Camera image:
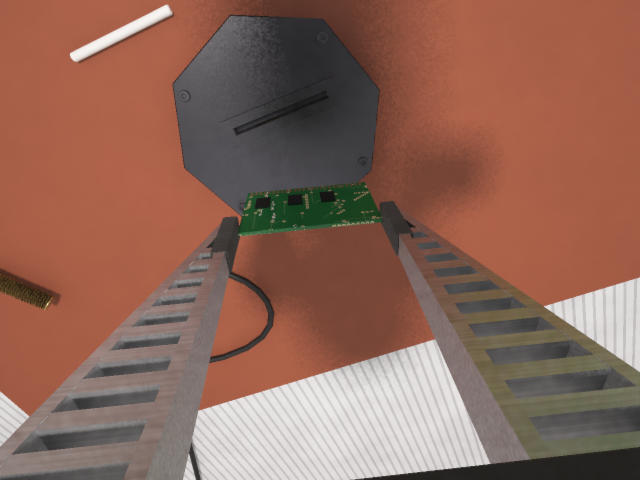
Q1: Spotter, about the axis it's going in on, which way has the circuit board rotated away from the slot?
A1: Clockwise
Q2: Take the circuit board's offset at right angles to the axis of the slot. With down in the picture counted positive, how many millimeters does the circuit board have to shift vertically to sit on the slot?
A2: -24.2 mm
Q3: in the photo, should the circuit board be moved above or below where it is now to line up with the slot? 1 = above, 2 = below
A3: 1
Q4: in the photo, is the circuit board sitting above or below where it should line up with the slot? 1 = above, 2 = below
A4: 2
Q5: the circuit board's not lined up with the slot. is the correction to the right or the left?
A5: to the left
